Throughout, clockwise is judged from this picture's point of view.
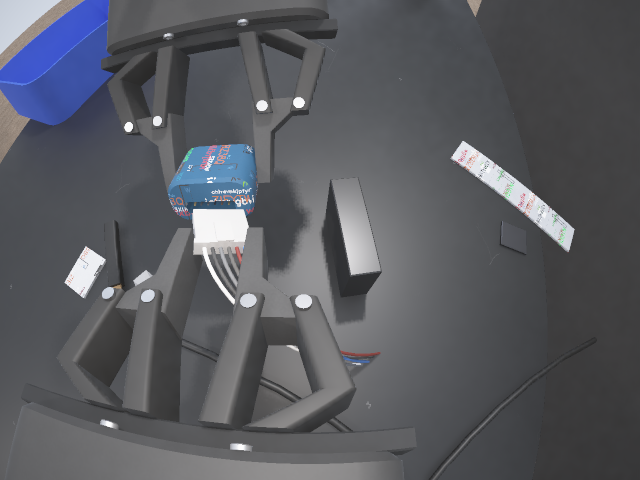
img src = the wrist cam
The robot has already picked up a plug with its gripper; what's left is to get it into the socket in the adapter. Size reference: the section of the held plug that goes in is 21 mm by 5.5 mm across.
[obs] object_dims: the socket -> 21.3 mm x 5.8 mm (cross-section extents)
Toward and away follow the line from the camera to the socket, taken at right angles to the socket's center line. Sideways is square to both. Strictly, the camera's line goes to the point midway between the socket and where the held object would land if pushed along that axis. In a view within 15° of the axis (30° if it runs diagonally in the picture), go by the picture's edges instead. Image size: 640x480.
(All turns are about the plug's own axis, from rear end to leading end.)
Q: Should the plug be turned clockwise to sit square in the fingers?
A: no
